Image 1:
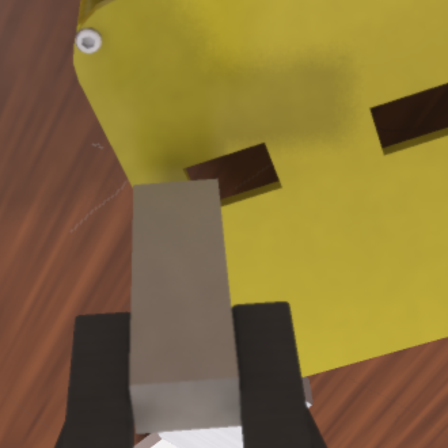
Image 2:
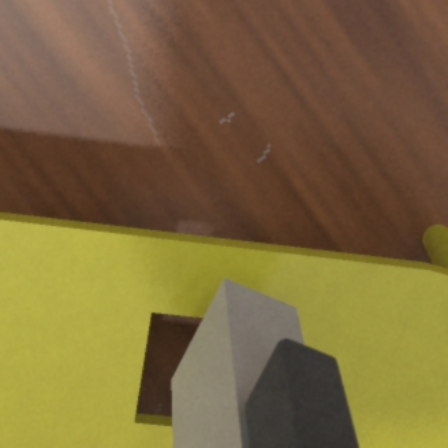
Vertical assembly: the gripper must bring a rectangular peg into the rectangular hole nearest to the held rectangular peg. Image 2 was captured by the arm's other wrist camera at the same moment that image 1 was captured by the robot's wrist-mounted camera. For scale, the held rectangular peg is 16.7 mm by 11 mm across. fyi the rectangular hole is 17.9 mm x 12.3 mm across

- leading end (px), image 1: [177, 204]
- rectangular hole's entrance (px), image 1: [233, 178]
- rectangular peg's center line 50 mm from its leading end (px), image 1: [185, 390]
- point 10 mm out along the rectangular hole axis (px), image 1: [236, 206]
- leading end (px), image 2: [233, 343]
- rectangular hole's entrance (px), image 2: [184, 372]
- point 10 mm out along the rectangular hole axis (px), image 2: [185, 408]
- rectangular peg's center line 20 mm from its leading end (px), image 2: [242, 423]
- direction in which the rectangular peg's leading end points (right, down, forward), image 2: [-0.11, -0.27, 0.96]
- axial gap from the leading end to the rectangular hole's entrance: 10.2 mm
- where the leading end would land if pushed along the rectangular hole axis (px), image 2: [230, 309]
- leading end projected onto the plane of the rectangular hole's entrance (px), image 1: [176, 175]

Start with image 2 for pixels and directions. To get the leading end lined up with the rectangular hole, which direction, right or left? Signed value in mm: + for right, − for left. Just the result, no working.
-7.2

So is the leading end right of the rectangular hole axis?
yes

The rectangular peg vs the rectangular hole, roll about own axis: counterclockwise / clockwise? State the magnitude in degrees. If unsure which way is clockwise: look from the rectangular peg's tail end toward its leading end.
clockwise, 16.8 degrees

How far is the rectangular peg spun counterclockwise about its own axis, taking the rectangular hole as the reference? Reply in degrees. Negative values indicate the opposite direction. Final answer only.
-16.8

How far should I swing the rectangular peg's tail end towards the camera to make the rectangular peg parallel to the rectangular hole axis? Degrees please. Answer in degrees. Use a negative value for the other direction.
0.5

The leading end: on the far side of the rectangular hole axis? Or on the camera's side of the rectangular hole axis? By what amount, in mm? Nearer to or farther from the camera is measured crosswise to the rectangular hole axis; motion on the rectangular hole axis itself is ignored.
camera's side, 9.5 mm
